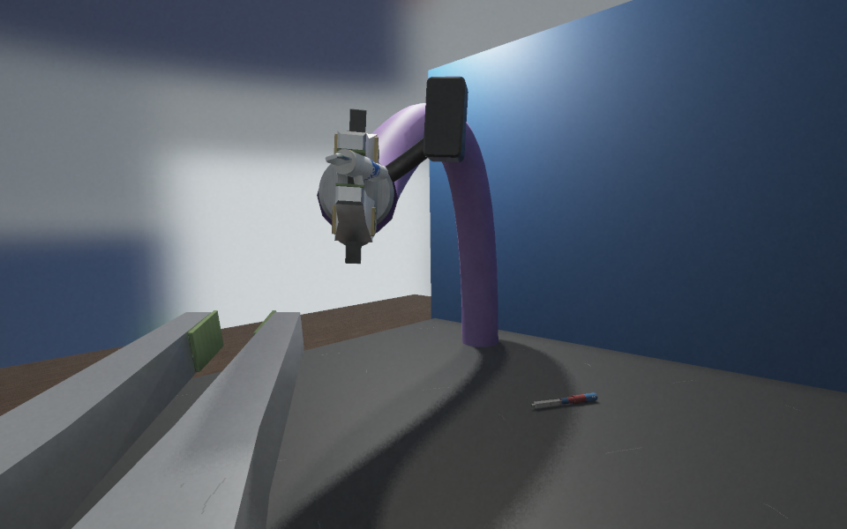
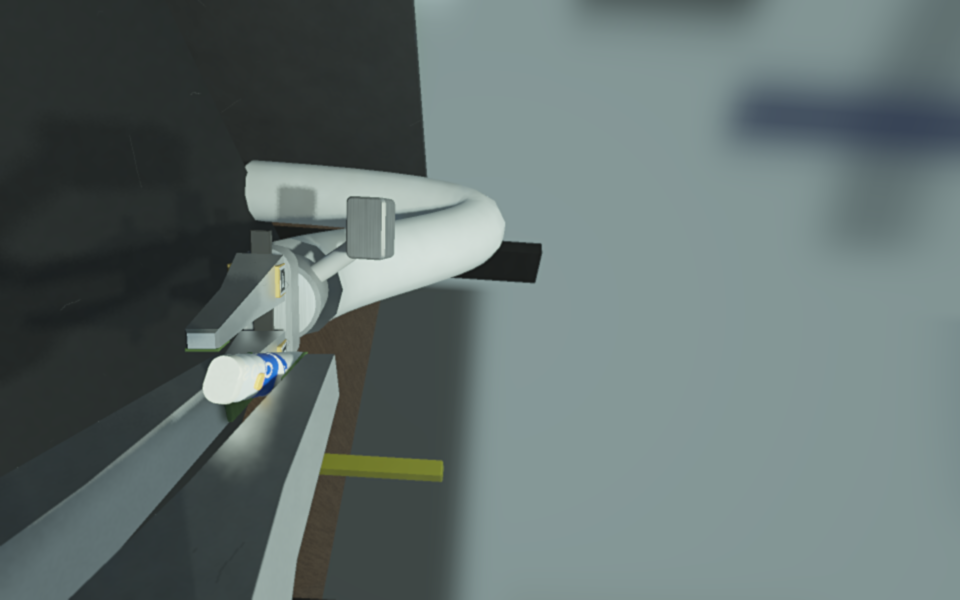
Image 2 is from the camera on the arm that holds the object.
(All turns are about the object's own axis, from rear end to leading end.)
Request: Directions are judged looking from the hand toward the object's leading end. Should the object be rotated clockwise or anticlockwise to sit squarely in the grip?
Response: Anticlockwise

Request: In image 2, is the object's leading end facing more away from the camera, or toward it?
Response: Away

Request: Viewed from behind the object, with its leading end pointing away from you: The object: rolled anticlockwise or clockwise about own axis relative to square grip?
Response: Clockwise
